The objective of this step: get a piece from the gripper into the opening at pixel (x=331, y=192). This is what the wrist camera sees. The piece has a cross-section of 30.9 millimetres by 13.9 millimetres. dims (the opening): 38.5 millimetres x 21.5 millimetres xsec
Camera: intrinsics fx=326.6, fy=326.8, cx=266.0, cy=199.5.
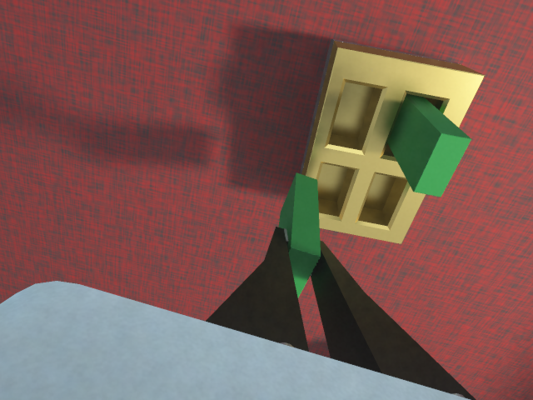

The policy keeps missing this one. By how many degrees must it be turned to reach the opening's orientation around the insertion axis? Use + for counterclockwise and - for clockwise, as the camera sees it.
8°
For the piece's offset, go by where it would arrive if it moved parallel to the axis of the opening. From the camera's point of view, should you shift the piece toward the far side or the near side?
The far side
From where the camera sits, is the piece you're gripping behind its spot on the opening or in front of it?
In front
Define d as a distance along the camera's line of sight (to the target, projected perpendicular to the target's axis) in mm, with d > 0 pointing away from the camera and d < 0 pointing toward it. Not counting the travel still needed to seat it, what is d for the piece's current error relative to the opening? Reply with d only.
-7.0
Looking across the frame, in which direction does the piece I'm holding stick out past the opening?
To the left.
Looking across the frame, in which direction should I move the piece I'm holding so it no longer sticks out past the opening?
To the right.
